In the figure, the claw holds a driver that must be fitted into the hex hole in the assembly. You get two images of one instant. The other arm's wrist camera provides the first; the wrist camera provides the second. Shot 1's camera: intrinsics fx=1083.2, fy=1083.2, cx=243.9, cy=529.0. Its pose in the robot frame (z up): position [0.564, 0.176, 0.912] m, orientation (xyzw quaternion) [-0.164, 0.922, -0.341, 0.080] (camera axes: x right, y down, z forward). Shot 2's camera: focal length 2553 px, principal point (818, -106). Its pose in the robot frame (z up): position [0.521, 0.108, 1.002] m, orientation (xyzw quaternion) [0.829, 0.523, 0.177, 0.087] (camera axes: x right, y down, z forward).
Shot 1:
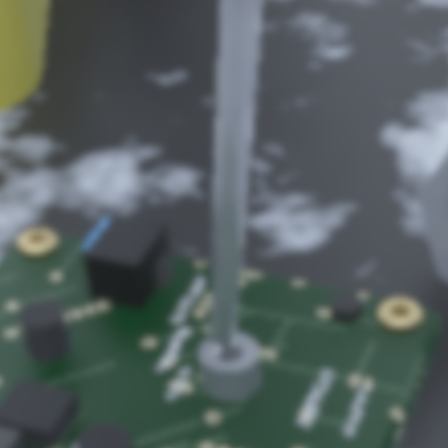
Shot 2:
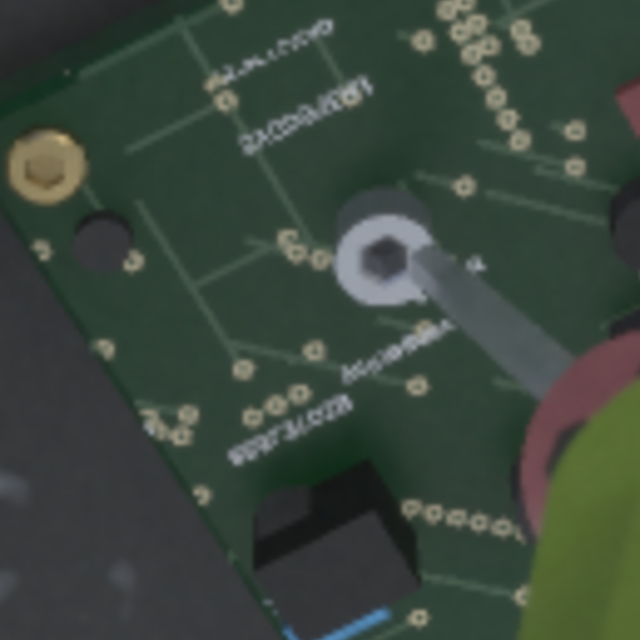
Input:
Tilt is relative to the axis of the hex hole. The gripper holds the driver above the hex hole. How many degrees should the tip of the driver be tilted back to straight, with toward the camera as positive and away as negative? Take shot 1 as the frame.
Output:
+18°

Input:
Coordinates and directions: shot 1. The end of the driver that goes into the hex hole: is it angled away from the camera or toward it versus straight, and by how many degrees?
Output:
Away from the camera, 18°

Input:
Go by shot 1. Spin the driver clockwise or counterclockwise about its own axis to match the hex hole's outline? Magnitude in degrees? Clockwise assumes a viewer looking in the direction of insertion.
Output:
Unclear from this view: probably between 13° clockwise and 16° counterclockwise. A closer look or another angle would help.

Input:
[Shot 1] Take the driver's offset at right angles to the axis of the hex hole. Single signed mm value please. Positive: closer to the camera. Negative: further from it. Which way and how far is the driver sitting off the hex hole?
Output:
4

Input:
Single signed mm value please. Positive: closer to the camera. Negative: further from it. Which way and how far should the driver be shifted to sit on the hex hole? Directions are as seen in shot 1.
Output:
-4

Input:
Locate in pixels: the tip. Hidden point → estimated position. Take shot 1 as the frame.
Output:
(222, 337)

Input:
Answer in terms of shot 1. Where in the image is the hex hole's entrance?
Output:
(229, 351)

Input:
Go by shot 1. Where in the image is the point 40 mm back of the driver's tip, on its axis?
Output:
(236, 94)

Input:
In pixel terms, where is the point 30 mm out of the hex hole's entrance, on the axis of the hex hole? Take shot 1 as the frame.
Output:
(217, 141)

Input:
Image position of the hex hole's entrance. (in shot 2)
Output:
(385, 261)

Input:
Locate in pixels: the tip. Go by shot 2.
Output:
(427, 264)

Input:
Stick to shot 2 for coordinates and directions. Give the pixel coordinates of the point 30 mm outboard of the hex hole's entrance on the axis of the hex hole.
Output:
(406, 466)

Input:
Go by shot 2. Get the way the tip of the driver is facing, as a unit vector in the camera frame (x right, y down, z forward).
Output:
[-0.35, -0.05, 0.94]

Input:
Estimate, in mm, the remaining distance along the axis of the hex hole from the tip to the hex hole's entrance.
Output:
5 mm

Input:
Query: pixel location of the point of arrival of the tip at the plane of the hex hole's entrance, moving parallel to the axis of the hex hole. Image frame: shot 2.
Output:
(423, 232)

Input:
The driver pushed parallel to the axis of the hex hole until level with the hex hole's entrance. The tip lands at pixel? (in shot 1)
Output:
(224, 370)
